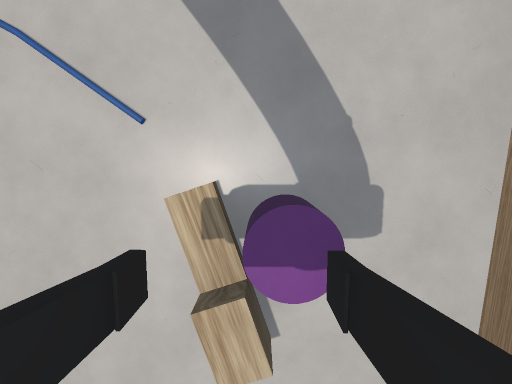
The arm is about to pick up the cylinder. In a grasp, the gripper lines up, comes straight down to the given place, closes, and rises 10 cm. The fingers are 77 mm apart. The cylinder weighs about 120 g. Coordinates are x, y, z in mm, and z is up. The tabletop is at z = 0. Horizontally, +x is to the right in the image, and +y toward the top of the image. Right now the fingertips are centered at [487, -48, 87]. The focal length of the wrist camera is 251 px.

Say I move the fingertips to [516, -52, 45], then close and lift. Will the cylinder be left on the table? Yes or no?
No

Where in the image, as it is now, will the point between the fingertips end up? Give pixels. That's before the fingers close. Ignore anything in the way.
[292, 250]
